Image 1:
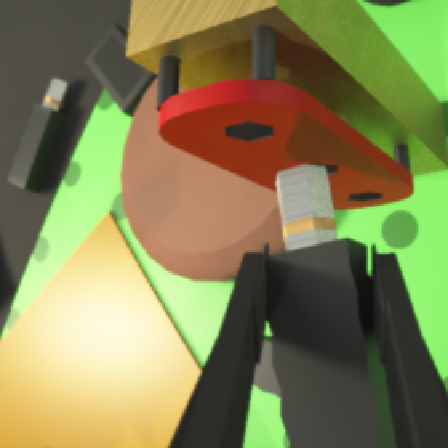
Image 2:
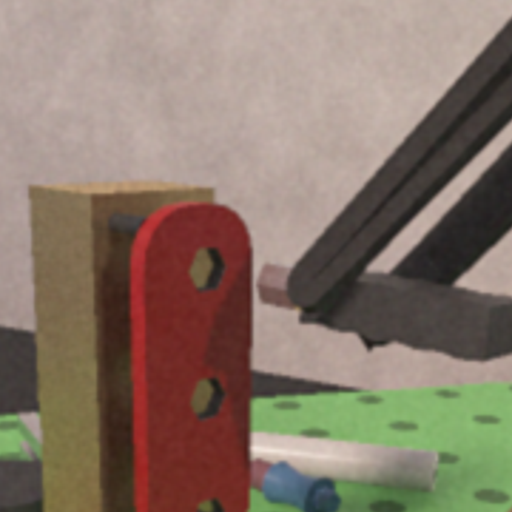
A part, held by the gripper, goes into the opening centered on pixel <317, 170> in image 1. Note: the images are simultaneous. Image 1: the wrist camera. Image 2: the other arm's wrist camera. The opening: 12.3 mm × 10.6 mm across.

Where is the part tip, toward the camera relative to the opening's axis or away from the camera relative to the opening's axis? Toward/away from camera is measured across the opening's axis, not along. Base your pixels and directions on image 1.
Toward

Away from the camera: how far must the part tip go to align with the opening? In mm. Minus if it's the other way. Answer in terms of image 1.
+33.1

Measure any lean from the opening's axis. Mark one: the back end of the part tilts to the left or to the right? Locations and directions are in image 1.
right

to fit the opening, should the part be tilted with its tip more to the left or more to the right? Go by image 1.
right

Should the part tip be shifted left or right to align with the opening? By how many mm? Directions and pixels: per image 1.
Right, 4.2 mm

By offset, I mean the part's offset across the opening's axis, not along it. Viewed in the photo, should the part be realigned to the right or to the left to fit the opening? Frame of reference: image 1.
Right

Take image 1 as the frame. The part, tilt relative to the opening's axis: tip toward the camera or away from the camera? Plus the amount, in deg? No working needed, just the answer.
Away, 1.0°

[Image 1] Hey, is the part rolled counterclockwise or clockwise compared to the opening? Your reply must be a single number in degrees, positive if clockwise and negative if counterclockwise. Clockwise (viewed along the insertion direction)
+4.7
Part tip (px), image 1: (300, 173)
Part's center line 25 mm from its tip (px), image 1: (318, 287)
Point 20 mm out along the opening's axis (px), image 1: (320, 242)
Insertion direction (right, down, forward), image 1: [-0.04, -0.94, 0.35]
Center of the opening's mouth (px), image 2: (208, 398)
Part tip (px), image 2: (269, 282)
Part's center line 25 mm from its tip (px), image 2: (350, 298)
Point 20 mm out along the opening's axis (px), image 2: (262, 415)
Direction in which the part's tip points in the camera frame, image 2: [-0.83, -0.21, 0.52]
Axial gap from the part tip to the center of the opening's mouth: 10.9 mm
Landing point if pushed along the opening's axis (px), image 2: (239, 276)
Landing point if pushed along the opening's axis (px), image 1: (298, 126)
